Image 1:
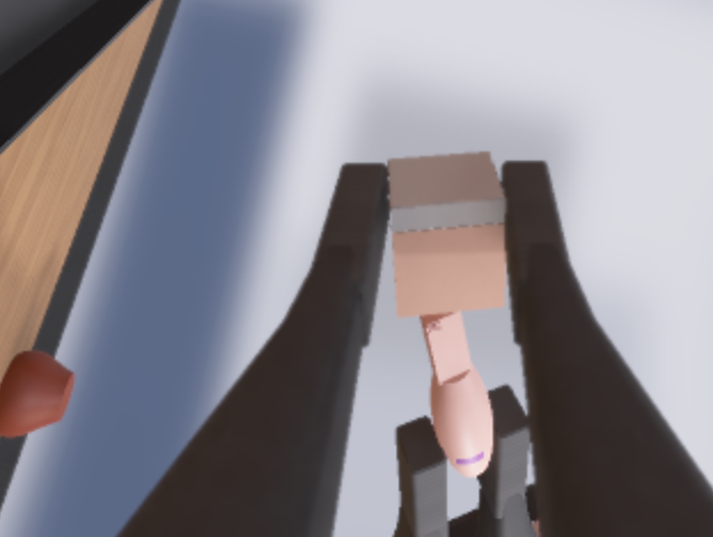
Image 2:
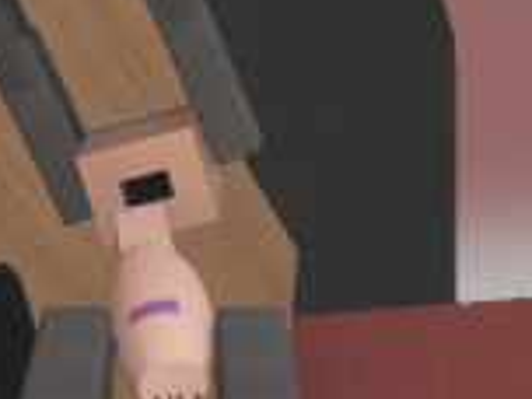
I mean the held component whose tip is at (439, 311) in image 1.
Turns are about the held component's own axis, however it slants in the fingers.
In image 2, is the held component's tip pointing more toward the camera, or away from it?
away
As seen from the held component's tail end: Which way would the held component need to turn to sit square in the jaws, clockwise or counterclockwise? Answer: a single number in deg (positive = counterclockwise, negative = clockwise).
0
